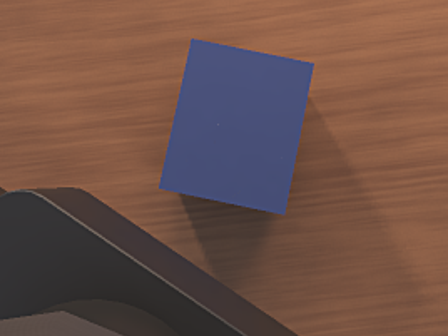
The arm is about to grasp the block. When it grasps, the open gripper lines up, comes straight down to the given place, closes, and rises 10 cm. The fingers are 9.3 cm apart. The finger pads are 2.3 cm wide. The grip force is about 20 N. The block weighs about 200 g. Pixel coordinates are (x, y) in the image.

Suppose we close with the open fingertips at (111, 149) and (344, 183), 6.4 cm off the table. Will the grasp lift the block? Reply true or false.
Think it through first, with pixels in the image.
Way in: clear.
The fingers overlap it by 1.2 cm from their tips.
Width at the pads: 4.9 cm
Once gripped, the pads press on it head-on.
Weight: about 200 g
Center of mass: (238, 130), 1.6 cm horizontally from the middle of where it's gripped
The pads can hold that.
Answer: true
